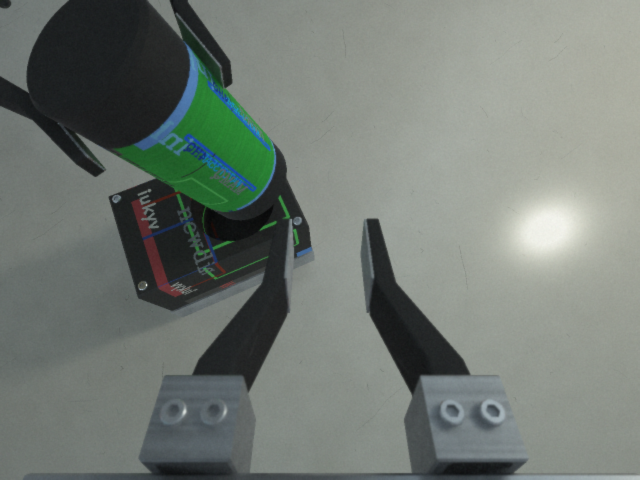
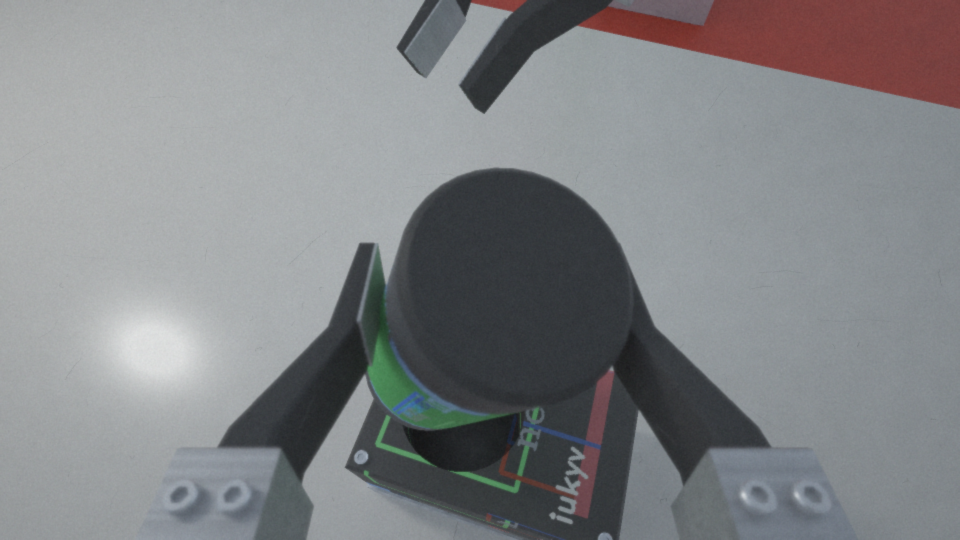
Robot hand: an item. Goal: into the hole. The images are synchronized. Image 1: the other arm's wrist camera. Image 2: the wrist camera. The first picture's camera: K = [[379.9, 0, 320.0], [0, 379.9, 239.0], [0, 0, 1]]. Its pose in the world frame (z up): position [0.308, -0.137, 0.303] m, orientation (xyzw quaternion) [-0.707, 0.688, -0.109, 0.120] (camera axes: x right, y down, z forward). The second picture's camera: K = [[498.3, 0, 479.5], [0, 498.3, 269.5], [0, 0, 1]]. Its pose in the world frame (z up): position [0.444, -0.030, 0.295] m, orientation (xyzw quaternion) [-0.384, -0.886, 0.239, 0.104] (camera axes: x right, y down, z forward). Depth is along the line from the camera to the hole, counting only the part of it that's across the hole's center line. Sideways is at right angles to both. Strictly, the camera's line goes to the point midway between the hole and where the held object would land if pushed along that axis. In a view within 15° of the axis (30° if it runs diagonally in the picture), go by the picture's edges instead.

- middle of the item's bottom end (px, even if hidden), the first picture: (248, 179)
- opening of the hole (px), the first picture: (232, 201)
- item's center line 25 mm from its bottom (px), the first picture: (224, 160)
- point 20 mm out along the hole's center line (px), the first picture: (224, 187)
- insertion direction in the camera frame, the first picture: [0.01, 0.32, 0.95]
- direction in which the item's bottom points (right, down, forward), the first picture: [0.32, 0.26, 0.91]
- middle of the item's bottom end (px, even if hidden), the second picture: (429, 363)
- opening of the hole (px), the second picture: (462, 405)
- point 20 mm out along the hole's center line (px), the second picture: (461, 392)
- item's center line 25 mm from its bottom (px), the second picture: (442, 352)
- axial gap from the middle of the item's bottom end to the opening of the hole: 27.6 mm
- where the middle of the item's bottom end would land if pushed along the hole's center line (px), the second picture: (435, 385)
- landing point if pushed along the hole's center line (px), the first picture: (256, 199)

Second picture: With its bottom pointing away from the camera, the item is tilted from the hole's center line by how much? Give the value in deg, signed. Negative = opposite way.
13

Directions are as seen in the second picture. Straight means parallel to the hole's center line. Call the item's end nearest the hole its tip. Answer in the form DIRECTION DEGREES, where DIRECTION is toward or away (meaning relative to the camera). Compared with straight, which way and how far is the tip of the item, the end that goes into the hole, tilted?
away 13

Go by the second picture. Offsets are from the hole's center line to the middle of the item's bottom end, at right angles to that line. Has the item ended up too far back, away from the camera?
Yes

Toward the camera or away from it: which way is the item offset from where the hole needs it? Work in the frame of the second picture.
Away

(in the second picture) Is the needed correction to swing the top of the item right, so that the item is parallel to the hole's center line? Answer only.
no

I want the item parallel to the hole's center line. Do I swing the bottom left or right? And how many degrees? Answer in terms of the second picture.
13 degrees right

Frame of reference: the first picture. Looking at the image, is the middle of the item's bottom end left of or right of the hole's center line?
right

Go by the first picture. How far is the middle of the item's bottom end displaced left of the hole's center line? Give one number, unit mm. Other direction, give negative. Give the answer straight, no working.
-14.3

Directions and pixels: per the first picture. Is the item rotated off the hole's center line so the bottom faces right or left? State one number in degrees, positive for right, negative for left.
17

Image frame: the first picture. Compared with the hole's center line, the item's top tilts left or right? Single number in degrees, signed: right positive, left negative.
-17
